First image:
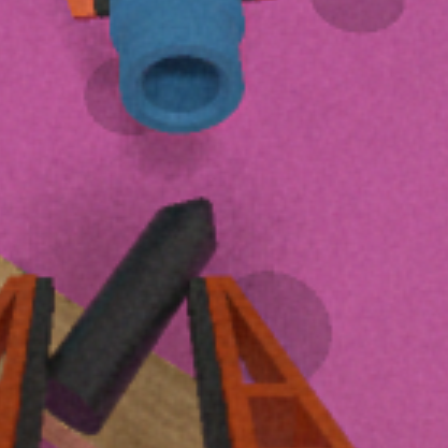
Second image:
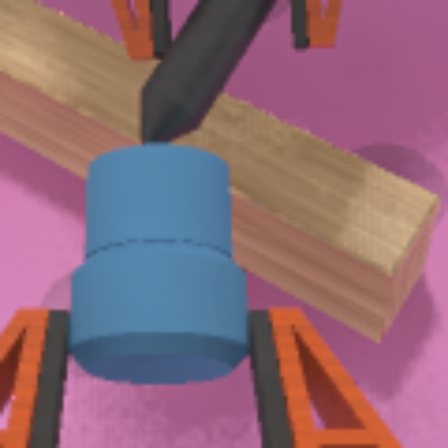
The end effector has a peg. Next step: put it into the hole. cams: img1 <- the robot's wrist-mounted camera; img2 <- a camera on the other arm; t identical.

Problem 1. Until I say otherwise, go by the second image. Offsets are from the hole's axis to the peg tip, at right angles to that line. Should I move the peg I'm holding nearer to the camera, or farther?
I should move it nearer.
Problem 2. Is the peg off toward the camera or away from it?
away
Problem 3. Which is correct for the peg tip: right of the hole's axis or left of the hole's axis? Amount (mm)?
1 mm left
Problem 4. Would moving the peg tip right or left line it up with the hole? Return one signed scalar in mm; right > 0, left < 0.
1
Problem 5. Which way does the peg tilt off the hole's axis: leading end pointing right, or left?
Left
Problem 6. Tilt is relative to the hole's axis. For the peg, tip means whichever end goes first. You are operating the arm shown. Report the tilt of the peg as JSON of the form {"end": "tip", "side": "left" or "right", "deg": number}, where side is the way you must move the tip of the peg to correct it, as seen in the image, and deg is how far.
{"end": "tip", "side": "right", "deg": 31}
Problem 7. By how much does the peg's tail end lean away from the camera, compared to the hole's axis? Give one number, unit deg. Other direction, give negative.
-5
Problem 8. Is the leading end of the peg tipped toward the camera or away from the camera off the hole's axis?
Away
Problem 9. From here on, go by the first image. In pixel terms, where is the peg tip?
(205, 203)
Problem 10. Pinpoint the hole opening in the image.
(182, 90)
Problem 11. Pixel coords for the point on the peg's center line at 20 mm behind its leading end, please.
(133, 308)
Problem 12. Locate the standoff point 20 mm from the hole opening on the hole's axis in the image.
(190, 202)
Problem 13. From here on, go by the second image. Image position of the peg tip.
(147, 144)
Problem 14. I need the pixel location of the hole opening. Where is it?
(158, 172)
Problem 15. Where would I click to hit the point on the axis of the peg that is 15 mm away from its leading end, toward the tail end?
(201, 58)
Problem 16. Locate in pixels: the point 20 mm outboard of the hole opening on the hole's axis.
(157, 30)
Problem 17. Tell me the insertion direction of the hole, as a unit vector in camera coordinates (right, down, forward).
[0.00, 0.89, -0.45]
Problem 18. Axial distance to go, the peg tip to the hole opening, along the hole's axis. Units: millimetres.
10 mm
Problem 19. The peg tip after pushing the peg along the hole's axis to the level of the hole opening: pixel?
(147, 209)
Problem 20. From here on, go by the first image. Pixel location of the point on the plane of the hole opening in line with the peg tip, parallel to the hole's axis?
(200, 153)
